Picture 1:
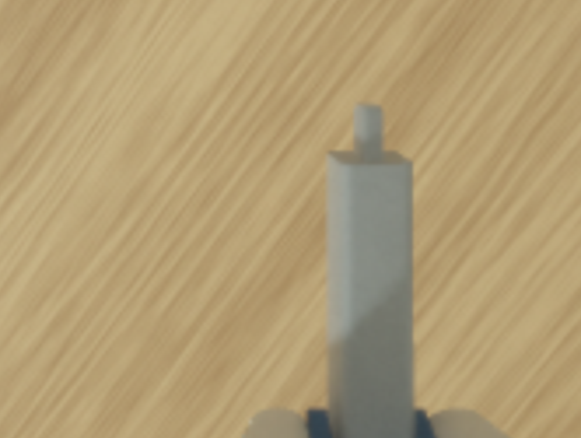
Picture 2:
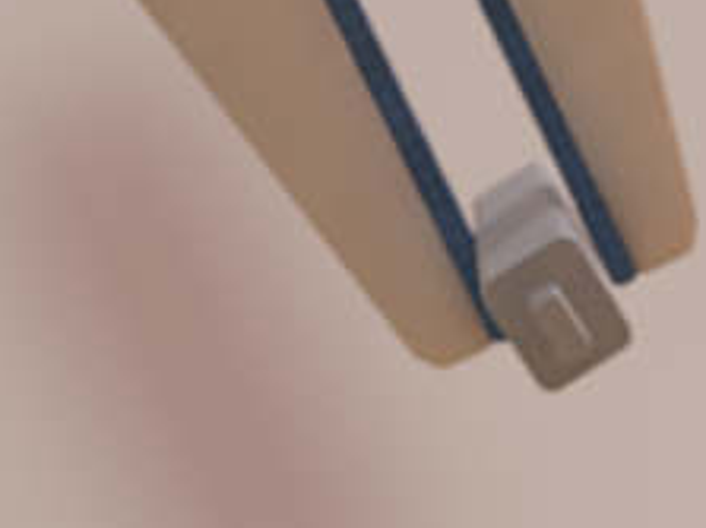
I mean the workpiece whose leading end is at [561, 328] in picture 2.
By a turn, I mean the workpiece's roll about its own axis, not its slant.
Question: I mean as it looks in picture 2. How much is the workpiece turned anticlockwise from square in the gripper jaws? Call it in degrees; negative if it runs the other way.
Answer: +7

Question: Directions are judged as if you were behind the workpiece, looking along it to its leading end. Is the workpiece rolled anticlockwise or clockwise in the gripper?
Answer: clockwise

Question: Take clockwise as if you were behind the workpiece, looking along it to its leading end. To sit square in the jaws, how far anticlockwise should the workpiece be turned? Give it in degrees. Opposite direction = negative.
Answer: +7

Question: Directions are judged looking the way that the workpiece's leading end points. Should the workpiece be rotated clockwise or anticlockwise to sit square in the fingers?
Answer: anticlockwise
